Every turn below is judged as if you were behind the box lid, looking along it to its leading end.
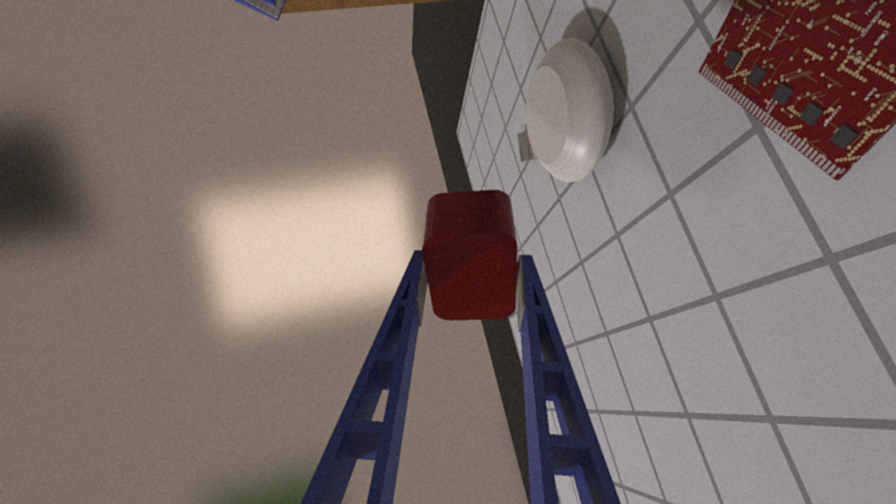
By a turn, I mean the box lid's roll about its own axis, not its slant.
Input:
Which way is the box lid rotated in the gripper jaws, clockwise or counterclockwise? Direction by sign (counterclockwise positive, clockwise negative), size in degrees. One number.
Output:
5
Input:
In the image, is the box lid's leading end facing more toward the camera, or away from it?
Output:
away
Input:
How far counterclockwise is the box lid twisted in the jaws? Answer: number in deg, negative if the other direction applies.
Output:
5
